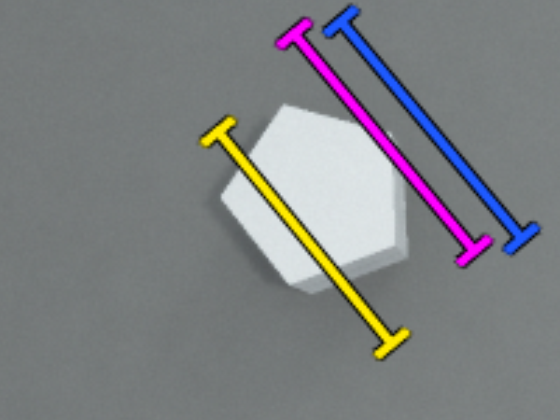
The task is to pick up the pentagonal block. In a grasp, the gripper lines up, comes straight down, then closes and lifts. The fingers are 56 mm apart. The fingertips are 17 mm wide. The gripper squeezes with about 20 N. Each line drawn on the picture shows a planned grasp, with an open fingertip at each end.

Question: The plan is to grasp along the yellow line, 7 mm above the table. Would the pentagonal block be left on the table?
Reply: No.
